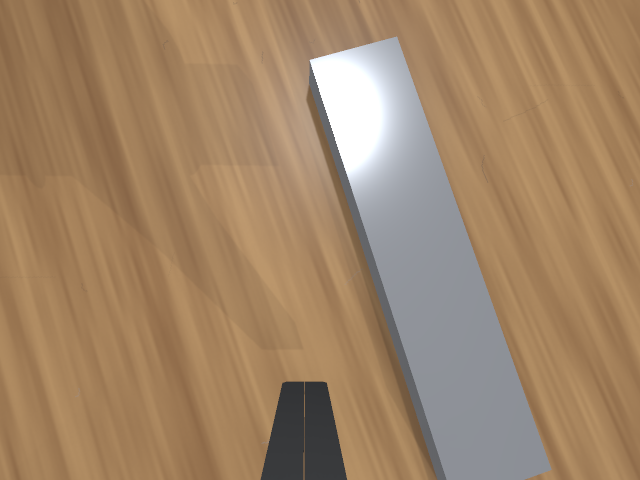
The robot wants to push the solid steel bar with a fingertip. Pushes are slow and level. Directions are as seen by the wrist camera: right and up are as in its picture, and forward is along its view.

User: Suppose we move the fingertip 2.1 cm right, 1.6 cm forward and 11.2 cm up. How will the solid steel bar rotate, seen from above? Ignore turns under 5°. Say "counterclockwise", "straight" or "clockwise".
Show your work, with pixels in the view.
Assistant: The push goes from [304, 385] to [368, 43].
In the view, it goes mostly up.
The center of mass is at [417, 255].
The push's line passes left of the center of mass.
Pushing up, left of the center of mass, turns it clockwise.
Answer: clockwise

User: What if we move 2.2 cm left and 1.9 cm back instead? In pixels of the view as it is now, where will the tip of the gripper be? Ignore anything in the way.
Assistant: [216, 410]

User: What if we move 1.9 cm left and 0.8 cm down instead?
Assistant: [242, 411]

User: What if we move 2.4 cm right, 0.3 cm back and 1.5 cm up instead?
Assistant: [386, 338]
